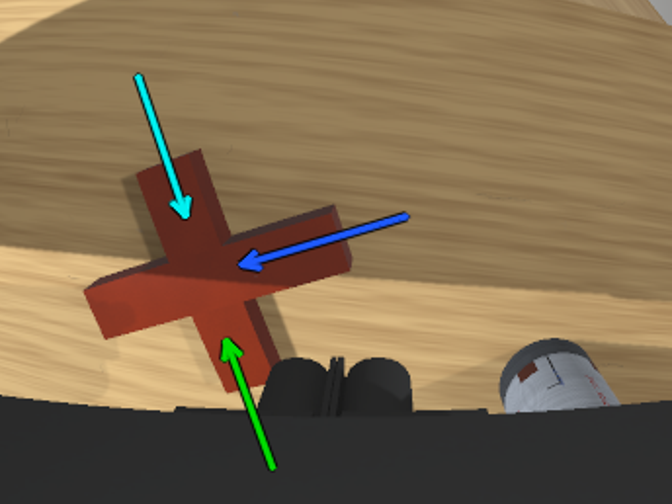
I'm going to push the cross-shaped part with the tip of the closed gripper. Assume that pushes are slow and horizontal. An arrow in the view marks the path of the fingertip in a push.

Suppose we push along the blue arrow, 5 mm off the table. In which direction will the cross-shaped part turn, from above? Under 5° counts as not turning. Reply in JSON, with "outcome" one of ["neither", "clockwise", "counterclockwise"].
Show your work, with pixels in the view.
The push goes from [405, 216] to [242, 264].
In the view, it goes mostly left.
The center of mass is at [211, 275].
The push's line passes through the center of mass.
Pushing left, through the center of mass, slides it with almost no turn.
Answer: {"outcome": "neither"}
